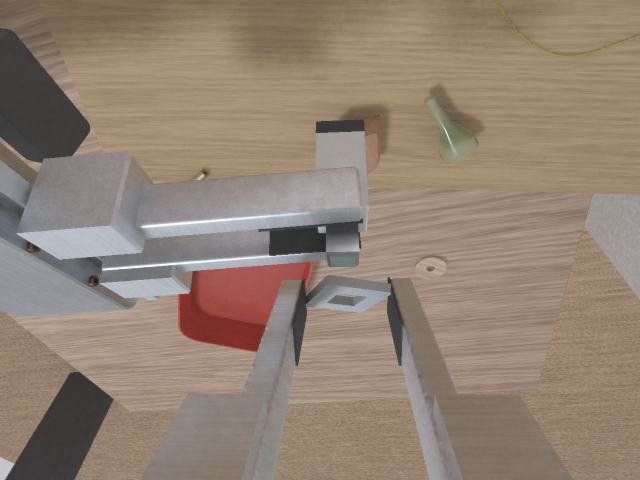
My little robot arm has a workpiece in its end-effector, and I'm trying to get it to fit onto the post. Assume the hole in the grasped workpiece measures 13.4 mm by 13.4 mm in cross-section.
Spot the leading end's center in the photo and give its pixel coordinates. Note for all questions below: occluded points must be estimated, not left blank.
[346, 290]
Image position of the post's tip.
[342, 262]
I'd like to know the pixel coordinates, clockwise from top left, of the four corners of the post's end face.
[329, 257], [355, 256], [355, 266], [330, 267]
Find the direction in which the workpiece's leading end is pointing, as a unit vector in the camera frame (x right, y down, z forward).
[-0.01, -0.88, 0.47]
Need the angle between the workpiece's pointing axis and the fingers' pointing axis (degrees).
43
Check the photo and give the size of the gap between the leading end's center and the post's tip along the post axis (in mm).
0.5
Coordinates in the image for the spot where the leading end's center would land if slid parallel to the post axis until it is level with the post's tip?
[346, 289]
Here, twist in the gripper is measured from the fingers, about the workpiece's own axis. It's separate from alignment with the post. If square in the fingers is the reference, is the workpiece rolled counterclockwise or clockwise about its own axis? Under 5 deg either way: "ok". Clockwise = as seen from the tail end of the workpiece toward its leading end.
Clockwise
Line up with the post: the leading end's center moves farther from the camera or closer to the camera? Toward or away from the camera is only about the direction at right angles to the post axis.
Closer
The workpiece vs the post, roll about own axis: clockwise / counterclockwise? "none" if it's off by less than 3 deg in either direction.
Clockwise
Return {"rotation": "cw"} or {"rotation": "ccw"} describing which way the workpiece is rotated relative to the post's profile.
{"rotation": "cw"}
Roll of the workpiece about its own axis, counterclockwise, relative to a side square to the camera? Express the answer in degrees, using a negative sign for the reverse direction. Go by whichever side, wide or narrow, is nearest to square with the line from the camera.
-25
